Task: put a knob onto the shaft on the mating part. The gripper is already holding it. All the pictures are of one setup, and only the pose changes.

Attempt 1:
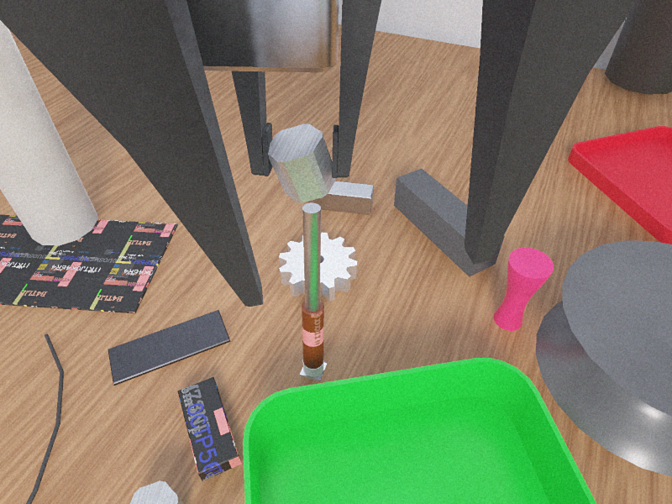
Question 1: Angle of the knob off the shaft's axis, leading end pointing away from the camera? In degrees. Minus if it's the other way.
9.4
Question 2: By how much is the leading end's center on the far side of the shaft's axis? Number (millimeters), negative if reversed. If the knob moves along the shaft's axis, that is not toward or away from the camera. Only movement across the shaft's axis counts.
-4.7
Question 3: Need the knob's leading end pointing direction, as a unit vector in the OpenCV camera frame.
[0.26, 0.63, 0.73]

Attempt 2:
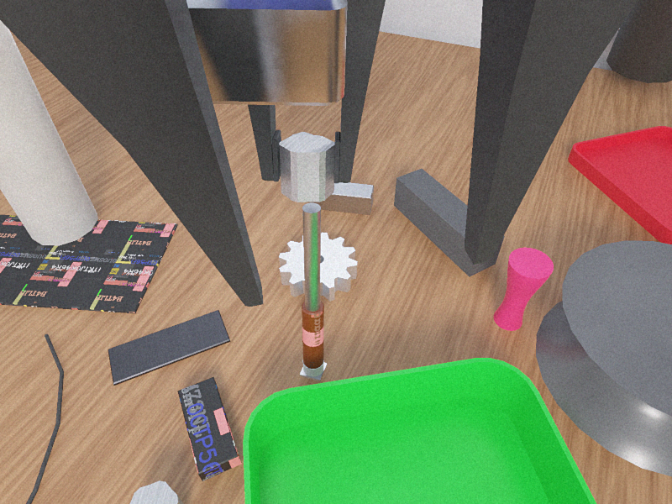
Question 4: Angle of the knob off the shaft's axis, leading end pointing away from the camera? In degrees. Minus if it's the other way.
-7.4
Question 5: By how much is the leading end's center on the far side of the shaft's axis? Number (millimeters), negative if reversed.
0.0
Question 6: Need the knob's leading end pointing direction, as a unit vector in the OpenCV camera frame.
[-0.02, 0.85, 0.53]

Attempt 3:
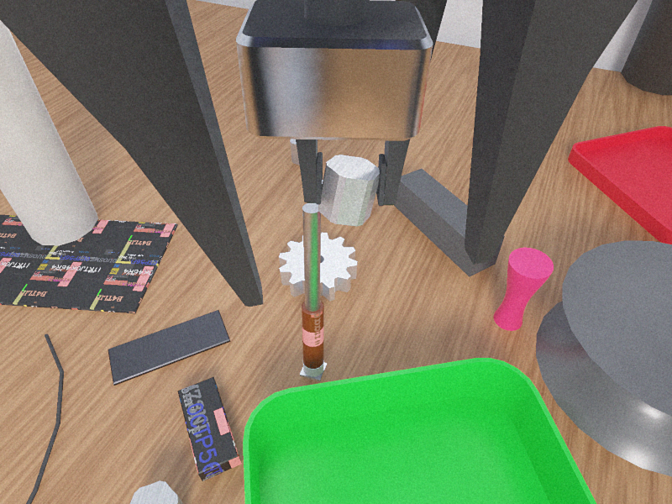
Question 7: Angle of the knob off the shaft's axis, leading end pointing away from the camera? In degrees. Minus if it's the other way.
-4.0
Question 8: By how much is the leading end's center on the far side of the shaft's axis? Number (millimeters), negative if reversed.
-6.2
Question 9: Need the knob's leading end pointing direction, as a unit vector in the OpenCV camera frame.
[-0.18, 0.81, 0.56]

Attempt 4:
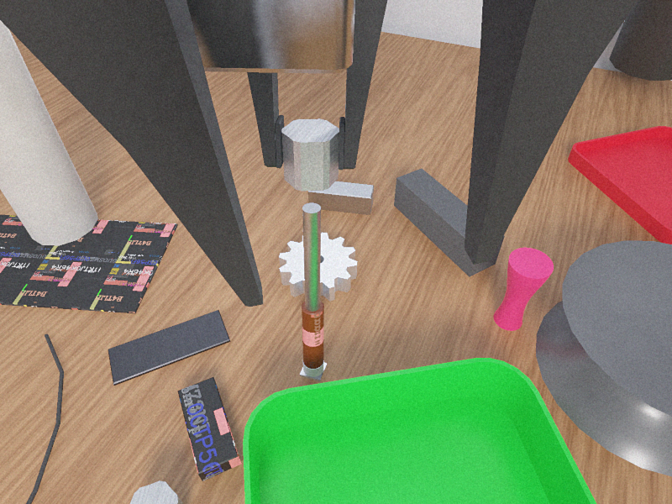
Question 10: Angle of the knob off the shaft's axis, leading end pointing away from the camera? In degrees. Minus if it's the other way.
0.0
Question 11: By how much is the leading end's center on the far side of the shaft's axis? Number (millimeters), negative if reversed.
0.0
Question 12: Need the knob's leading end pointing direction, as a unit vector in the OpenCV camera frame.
[-0.02, 0.78, 0.63]

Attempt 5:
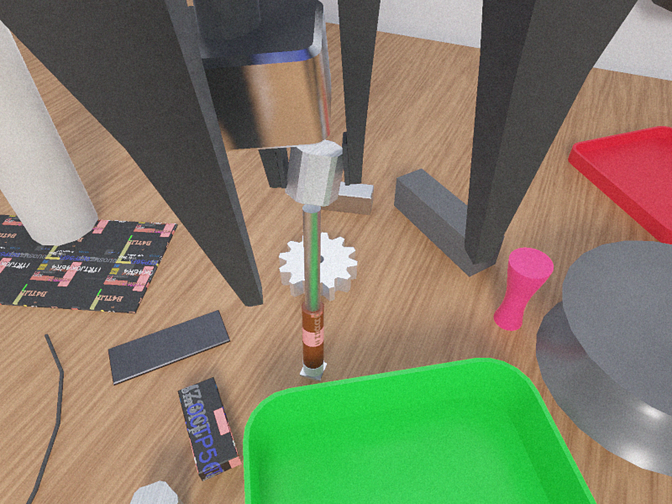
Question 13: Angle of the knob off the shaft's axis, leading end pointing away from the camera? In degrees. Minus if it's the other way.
-8.6
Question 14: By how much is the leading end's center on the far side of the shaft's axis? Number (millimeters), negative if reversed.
-1.6
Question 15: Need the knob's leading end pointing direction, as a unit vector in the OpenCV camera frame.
[-0.17, 0.85, 0.49]

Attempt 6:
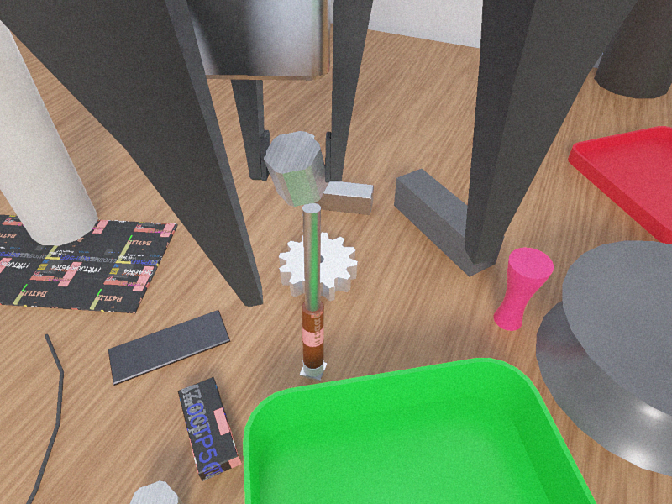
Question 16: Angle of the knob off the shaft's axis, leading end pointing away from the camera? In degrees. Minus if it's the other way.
18.9
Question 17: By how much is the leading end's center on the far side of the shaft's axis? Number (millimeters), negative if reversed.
2.5
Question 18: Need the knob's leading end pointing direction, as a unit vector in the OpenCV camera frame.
[0.15, 0.52, 0.84]
